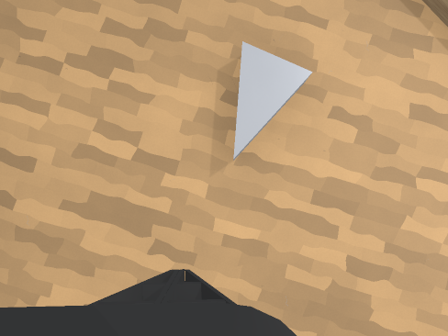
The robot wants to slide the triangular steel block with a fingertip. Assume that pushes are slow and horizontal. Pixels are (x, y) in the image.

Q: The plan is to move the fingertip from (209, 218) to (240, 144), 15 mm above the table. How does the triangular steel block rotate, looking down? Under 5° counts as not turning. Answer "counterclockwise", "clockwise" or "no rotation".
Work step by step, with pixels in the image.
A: In the image, it goes mostly up.
The center of mass is at (261, 95).
The push's line passes through the center of mass.
Pushing up, through the center of mass, slides it with almost no turn.
Answer: no rotation
